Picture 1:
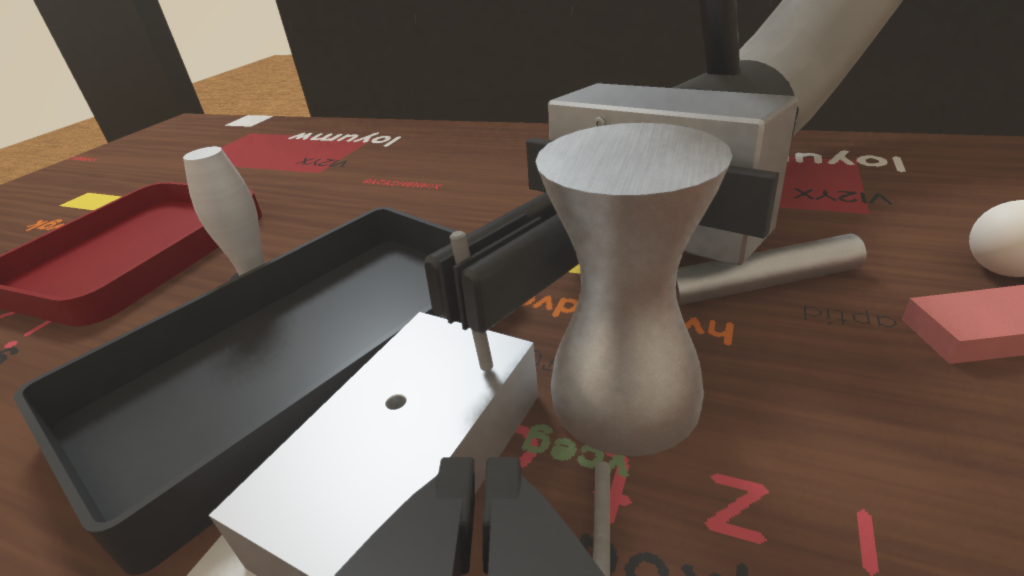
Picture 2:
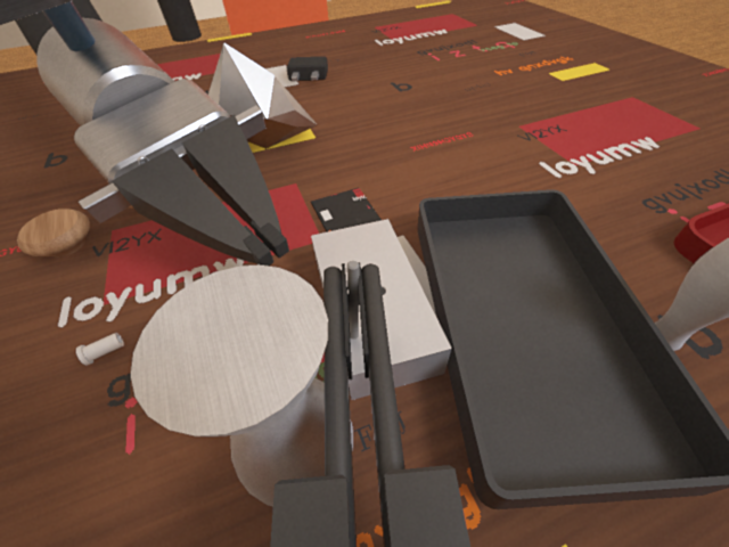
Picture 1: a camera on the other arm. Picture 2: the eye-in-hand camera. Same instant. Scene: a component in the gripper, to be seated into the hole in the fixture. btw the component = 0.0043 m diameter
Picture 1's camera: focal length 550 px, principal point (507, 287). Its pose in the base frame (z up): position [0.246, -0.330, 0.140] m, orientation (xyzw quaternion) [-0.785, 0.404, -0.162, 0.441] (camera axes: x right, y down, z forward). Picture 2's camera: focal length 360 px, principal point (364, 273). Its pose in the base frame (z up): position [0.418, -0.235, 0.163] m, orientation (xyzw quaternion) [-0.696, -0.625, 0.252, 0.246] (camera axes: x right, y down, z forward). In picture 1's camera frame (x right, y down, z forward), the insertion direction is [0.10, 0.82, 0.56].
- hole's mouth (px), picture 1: (395, 401)
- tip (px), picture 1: (487, 367)
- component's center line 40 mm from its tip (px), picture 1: (461, 254)
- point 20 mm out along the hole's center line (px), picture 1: (380, 350)
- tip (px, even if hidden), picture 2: (353, 335)
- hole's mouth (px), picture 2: (380, 290)
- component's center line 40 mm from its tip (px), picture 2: (353, 276)
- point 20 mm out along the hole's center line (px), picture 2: (379, 262)
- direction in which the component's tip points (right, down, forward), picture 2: [-0.01, 0.67, 0.75]
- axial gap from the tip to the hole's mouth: 1.3 mm
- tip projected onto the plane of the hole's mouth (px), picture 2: (354, 337)
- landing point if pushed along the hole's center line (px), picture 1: (487, 370)
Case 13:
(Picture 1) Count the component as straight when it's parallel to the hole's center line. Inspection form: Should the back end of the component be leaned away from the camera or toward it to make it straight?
The back end should be leaned 3° toward the camera.
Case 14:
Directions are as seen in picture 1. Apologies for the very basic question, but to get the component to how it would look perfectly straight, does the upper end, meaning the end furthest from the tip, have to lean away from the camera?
No
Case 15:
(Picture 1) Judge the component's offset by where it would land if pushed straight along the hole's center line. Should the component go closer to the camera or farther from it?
Closer
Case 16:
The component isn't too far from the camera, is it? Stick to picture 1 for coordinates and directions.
Yes, it is.
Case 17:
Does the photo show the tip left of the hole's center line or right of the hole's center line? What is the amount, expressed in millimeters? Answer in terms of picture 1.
right, 28.7 mm
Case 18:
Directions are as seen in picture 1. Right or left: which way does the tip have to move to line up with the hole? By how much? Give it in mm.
left, 28.7 mm
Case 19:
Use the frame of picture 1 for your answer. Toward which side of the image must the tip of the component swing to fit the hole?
Left
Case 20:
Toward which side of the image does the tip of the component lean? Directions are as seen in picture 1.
Right
